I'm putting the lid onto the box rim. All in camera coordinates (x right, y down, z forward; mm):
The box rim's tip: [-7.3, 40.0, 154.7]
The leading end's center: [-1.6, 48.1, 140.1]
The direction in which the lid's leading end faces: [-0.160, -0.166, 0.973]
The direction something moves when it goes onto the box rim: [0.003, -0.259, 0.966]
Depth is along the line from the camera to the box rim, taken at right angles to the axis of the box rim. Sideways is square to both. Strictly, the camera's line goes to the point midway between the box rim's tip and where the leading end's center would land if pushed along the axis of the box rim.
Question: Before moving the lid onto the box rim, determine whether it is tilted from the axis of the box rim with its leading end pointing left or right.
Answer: left
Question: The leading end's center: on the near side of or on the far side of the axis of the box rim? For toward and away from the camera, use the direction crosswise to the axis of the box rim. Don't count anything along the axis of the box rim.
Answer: far side
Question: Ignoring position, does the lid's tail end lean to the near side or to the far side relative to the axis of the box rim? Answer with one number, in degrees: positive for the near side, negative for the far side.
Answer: 5.9
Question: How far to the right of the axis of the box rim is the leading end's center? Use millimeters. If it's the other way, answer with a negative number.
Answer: 6
